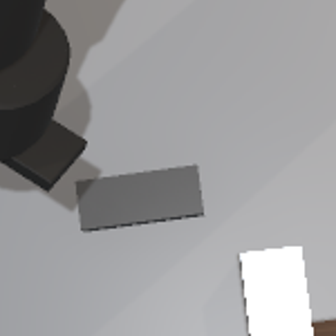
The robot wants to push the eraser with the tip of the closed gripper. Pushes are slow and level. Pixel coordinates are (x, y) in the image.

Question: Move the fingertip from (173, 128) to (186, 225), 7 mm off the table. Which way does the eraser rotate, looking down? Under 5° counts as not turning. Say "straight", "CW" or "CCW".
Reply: CW

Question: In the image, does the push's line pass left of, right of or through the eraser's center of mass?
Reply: Right of it

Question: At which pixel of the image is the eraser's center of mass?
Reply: (140, 198)
